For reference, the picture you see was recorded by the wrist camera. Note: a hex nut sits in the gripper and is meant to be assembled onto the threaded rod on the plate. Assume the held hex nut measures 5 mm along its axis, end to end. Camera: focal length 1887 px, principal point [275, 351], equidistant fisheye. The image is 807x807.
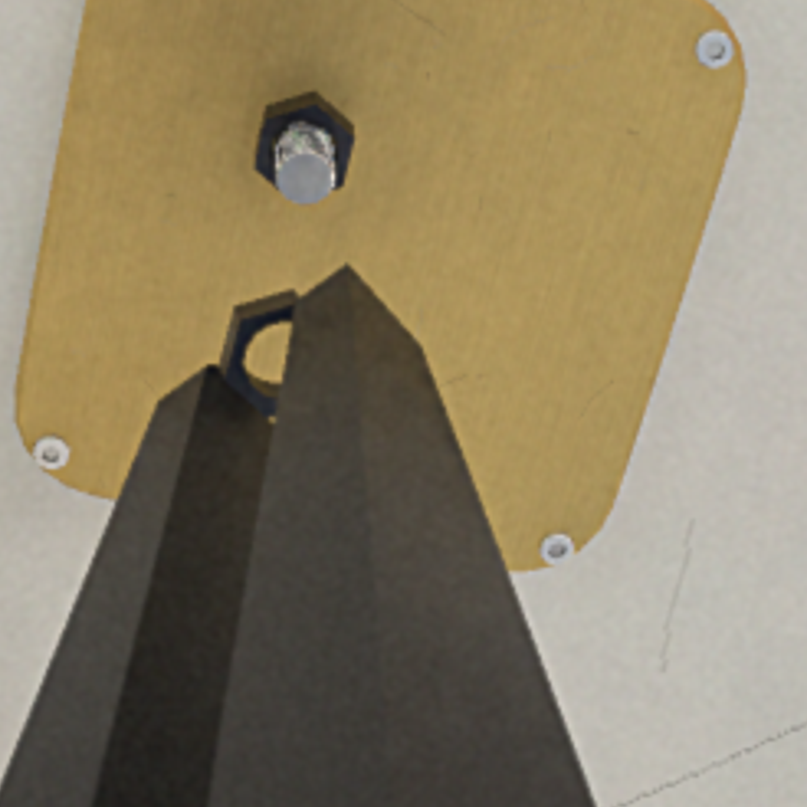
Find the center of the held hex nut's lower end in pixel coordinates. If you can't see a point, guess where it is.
[276, 345]
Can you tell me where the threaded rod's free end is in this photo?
[305, 178]
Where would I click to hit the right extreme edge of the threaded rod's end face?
[334, 178]
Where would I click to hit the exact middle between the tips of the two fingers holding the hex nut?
[288, 362]
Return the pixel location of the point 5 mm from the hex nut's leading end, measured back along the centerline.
[284, 360]
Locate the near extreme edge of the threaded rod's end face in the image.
[304, 151]
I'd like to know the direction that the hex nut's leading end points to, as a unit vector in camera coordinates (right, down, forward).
[-0.13, -0.28, 0.95]
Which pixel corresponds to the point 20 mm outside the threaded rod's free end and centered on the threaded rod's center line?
[308, 252]
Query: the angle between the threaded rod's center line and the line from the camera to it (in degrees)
20°
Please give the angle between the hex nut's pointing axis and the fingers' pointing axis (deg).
14°
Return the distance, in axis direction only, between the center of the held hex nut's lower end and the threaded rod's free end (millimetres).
22.2 mm
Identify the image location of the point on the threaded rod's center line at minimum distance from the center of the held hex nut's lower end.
[308, 262]
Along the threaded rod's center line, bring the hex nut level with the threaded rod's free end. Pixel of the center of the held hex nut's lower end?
[276, 254]
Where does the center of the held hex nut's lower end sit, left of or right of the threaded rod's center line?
Left
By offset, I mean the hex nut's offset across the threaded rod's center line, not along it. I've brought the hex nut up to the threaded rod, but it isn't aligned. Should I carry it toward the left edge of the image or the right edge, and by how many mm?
The right edge, 3.0 mm
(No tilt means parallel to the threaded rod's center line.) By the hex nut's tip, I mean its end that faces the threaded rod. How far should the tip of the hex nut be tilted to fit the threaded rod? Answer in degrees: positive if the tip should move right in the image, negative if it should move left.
+8°
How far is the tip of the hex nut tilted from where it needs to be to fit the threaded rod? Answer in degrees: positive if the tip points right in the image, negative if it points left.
-8°
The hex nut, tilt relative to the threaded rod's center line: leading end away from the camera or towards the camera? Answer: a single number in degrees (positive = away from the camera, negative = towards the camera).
8
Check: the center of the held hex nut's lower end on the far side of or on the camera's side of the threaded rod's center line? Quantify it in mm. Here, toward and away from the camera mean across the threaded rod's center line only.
Far side, 8.1 mm
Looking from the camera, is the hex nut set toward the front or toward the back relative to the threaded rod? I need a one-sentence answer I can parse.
It is set toward the back.
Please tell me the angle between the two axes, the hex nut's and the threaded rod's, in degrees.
11°
